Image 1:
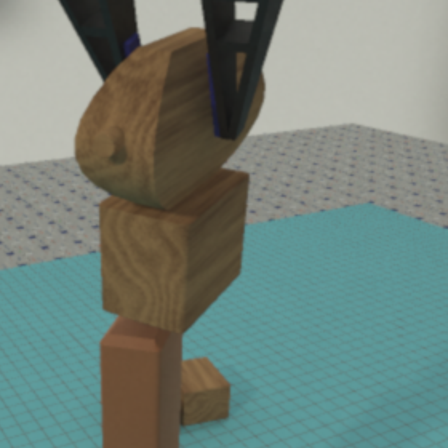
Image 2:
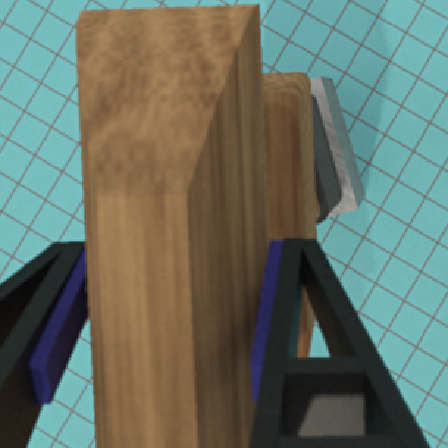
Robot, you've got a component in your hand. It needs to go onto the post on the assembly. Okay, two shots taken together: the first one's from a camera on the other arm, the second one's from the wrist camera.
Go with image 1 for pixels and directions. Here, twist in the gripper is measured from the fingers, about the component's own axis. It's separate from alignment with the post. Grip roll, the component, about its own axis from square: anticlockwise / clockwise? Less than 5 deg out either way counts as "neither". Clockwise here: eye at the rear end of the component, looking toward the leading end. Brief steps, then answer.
Across its leading end, its midline runs from (135, 280) to (215, 302)
Square in the fingers, that would run from (135, 279) to (214, 302)
So it's rolled about 2° anticlockwise
So: neither

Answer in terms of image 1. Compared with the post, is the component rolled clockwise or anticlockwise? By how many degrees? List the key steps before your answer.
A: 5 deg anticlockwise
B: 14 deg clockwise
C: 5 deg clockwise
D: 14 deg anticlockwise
Across its leading end, its midline runs from (135, 280) to (215, 302)
Matched to the post, that would run from (131, 284) to (218, 296)
So it's rolled about 14° clockwise
So: B

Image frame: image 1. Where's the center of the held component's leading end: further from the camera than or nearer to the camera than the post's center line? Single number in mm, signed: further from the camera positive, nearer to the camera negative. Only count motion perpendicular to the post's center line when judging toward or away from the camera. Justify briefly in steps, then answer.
Image 1: leading end at (174, 290), post at (143, 316)
Image 2: leading end at (239, 190), post at (202, 202)
Let g be the gap along the axis, d the offset away from image 1's camera, and s the offset to the right in image 1
s ≈ 7.0 mm
In image 1 it looks 6.0 mm out along the axis: 0.9 g + 0.43 d - 0.01 s = 6.0
In image 2 it looks 0.8 mm across the axis (down is positive): -1.0 d - 0.05 s = 0.8
Solving: g = 7.3 mm, d = -1.2 mm
So: -1.2

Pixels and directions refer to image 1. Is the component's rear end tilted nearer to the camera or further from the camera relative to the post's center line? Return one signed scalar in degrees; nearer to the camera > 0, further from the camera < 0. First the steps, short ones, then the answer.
If it were straight, the component would be seen about 67° from end-on
It's seen about 60° from end-on
Its rear end leans 67 - 60 = 7° nearer to the camera, so its leading end points further from the camera
So: 7

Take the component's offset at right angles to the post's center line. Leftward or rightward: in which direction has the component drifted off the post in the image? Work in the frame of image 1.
Rightward

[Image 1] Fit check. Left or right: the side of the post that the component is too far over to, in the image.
Right

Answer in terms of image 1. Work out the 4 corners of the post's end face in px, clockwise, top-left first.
(134, 296), (176, 300), (154, 340), (107, 334)

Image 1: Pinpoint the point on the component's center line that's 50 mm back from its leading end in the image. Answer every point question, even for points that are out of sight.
(181, 61)

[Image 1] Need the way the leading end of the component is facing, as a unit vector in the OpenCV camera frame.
[0.02, 0.83, 0.55]

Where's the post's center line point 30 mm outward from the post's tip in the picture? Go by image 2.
(140, 233)

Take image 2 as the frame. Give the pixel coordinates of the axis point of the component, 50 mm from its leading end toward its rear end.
(160, 315)

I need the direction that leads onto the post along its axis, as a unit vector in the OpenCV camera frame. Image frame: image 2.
[0.04, 0.05, 1.00]

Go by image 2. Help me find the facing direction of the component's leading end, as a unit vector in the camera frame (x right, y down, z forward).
[-0.02, -0.05, 1.00]

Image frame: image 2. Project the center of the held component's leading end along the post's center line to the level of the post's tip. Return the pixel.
(249, 185)

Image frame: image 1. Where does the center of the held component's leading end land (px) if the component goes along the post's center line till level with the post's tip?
(173, 319)
